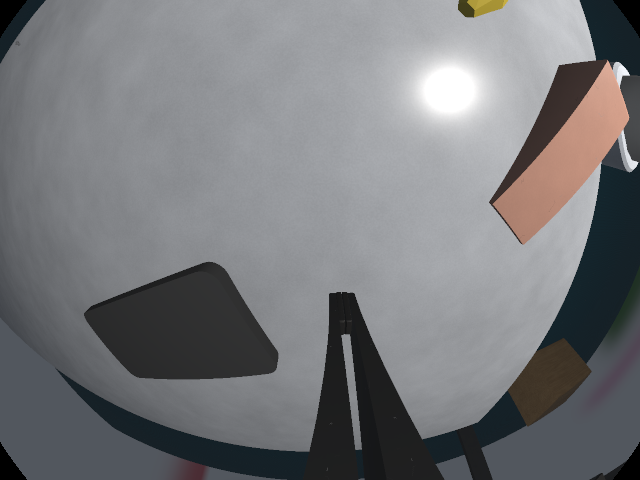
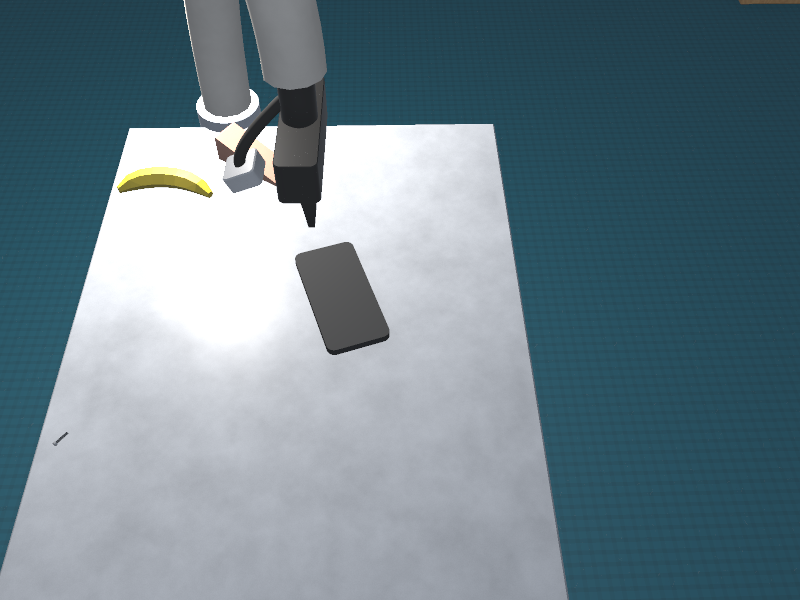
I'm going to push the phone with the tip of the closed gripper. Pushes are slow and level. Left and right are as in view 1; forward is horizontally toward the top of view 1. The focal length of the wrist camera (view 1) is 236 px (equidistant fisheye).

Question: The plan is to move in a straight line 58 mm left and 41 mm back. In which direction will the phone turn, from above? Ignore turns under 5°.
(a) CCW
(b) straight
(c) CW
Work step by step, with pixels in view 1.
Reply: The push goes from (341, 298) to (237, 351).
In view 1, it goes mostly left.
The center of mass is at (158, 339).
The push's line passes below the center of mass.
Pushing left, below the center of mass, turns it clockwise.
Answer: c

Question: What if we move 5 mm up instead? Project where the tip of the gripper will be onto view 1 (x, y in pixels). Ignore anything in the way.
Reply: (342, 304)

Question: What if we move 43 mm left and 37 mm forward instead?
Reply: (236, 222)

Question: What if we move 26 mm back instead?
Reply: (338, 337)
